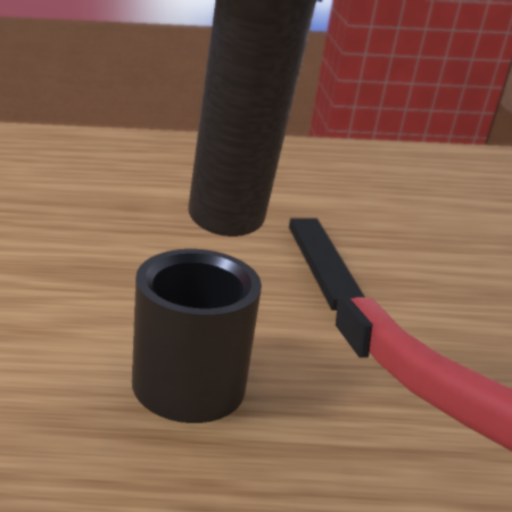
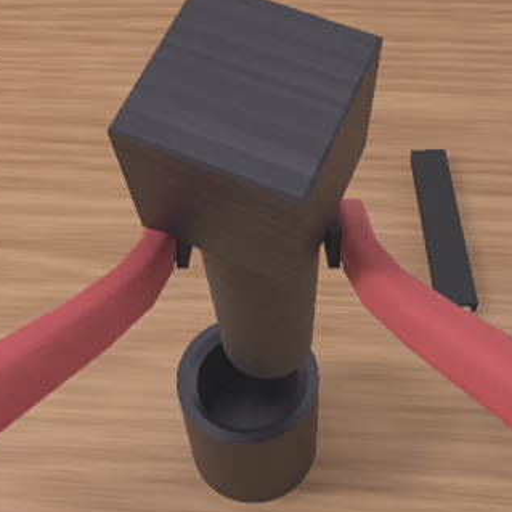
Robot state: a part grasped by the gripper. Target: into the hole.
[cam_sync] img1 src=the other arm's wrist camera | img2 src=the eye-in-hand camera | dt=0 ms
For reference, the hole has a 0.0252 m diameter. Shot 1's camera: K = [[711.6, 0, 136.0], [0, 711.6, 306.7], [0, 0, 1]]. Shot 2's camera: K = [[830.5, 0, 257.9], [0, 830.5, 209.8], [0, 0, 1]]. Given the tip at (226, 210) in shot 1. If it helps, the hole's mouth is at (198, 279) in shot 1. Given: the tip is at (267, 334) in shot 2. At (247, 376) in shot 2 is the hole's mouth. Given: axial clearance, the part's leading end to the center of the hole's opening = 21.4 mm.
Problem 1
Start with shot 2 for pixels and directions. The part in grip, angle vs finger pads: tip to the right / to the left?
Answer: right
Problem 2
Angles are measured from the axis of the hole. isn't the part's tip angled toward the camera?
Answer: no
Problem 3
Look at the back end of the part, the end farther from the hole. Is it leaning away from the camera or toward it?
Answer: Toward it
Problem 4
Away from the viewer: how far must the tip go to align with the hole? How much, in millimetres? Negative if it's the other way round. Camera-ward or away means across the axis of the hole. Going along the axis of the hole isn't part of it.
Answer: 2
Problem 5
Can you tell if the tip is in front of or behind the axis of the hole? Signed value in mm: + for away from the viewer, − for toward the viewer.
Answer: -2
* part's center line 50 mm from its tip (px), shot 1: (261, 21)
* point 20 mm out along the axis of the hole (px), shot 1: (204, 213)
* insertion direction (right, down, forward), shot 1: [-0.03, 0.83, 0.55]
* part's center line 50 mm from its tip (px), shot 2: (260, 242)
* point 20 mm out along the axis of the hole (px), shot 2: (243, 333)
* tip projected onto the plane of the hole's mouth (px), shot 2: (270, 380)
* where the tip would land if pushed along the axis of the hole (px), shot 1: (218, 281)
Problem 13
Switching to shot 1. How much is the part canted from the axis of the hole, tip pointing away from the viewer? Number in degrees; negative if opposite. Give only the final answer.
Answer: 13.0
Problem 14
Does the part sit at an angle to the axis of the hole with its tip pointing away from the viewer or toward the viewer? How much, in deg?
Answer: away, 13.0°
